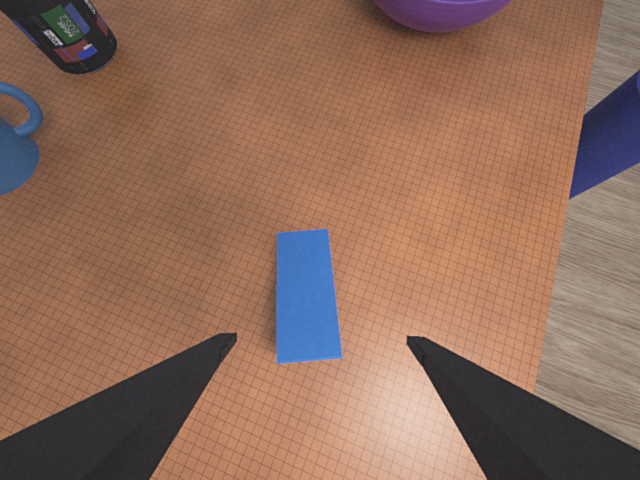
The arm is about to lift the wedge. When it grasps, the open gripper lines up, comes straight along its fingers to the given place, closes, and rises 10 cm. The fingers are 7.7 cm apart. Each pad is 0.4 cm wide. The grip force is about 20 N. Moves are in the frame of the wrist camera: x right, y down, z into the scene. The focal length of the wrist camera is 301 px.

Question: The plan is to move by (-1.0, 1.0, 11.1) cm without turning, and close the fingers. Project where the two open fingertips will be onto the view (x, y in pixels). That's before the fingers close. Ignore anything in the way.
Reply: (262, 305) and (356, 307)

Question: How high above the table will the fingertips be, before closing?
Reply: 2.6 cm

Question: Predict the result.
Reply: It slips out of the fingers as they lift.
